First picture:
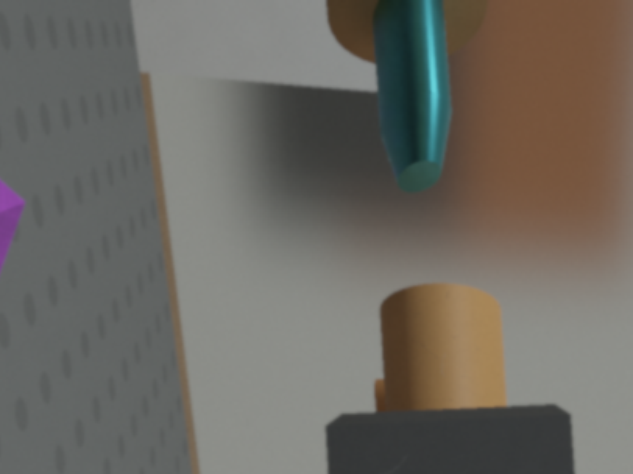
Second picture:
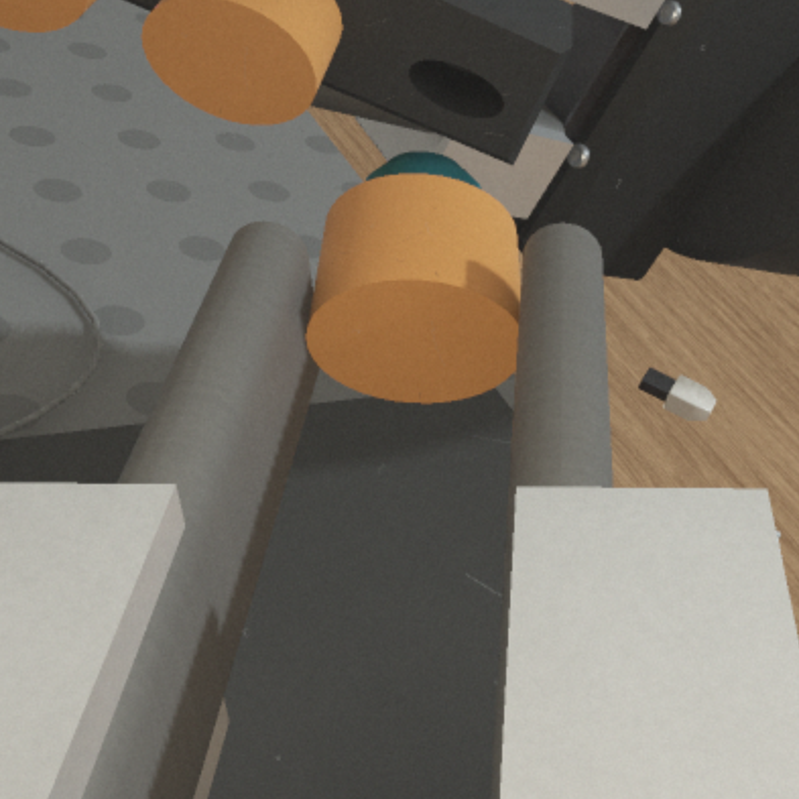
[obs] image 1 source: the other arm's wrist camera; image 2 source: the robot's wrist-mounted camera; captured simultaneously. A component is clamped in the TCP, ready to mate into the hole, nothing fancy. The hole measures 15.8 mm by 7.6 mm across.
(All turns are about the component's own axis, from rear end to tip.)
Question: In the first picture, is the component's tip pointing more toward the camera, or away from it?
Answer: toward
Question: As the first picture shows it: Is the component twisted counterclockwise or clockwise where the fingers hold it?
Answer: counterclockwise
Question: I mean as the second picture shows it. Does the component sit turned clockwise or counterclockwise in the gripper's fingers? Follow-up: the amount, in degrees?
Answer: 7.5° clockwise
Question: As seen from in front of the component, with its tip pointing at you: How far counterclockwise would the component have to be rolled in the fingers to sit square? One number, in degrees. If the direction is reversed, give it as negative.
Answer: -7.5
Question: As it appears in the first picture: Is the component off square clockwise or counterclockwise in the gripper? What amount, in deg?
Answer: 7.5° counterclockwise
